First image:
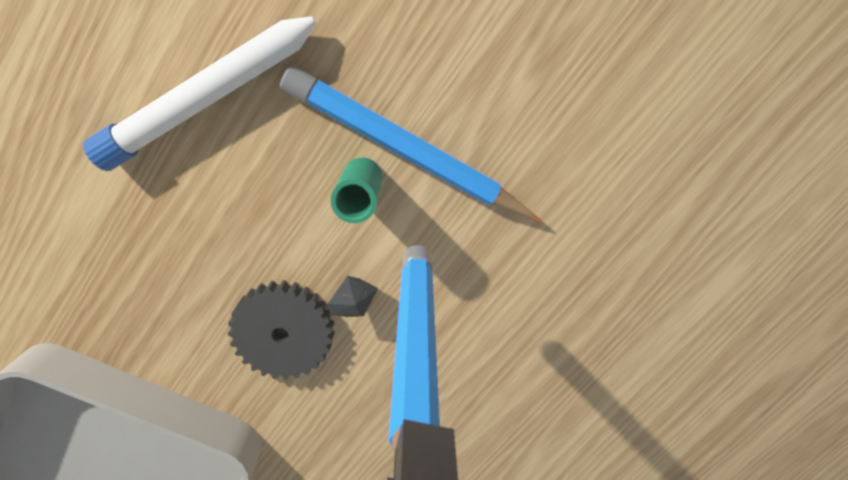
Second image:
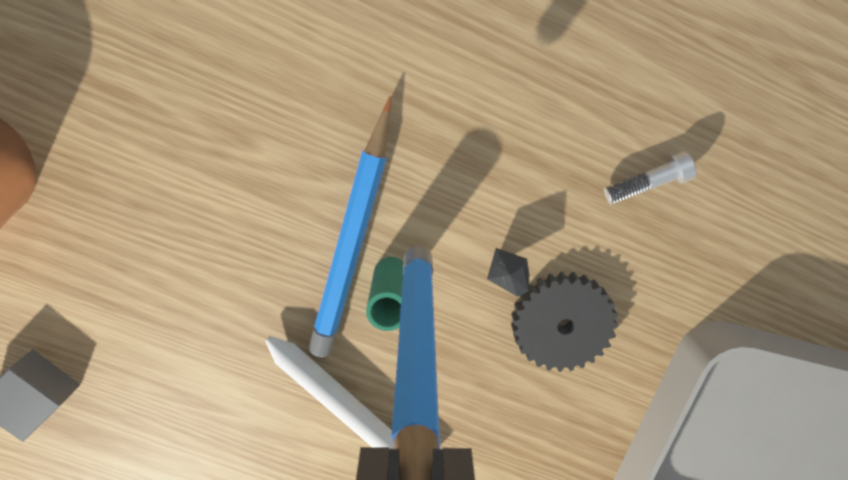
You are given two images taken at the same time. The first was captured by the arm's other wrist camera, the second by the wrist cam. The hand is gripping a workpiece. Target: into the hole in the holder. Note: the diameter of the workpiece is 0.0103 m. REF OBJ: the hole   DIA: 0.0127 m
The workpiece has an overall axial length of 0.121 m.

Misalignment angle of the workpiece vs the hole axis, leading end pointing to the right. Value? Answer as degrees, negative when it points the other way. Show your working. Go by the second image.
Leading end at [418, 258]
50 mm back along its center line: [417, 327]
If it were straight, that would be at [417, 326]
The difference has a component of 0.1 px to the right
At about 3.65 px/mm, that's 0.1 / 3.65 = 0.0 mm
Its back end leans asin(0.0 / 50) = 0° that way
Answer: 0
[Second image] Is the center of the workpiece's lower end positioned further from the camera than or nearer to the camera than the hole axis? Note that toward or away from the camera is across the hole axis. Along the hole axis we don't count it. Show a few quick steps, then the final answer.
The second image: leading end at [418, 258], hole at [387, 312]
The first image: leading end at [417, 257], hole at [353, 201]
Let g be the gap along the axis, d the offset away from the second image's camera, and s the offset to the right in the second image
s ≈ 10.0 mm
In the second image it looks -20.0 mm out along the axis: 0.46 g + 0.89 d - 0.04 s = -20.0
In the first image it looks 28.1 mm across the axis (right is positive): -1.0 d + 0.08 s = 28.1
Solving: g = 10.2 mm, d = -27.3 mm
Answer: nearer
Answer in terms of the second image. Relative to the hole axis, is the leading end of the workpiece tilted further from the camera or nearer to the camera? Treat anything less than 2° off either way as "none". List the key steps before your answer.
Leading end at [418, 258]
50 mm back along its center line: [417, 327]
If it were straight, that would be at [417, 326]
The difference has a component of 0.6 px further from the camera
At about 3.24 px/mm, that's 0.6 / 3.24 = 0.2 mm
Its back end leans asin(0.2 / 50) = 0° that way
Answer: none
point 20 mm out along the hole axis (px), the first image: [346, 219]
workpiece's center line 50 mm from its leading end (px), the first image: [416, 326]
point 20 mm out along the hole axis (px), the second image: [384, 338]
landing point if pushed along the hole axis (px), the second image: [418, 248]
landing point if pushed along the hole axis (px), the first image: [417, 247]
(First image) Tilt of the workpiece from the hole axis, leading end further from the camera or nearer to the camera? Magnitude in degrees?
0°
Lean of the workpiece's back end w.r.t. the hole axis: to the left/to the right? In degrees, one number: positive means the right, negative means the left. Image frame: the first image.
0
